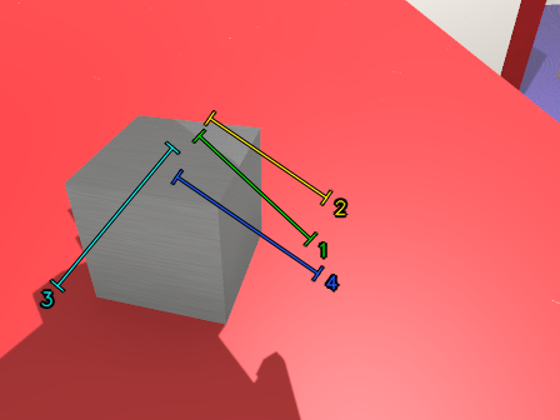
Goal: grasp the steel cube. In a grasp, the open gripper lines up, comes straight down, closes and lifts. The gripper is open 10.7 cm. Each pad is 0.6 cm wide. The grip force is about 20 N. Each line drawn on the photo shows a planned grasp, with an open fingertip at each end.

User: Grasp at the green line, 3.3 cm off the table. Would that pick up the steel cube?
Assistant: No
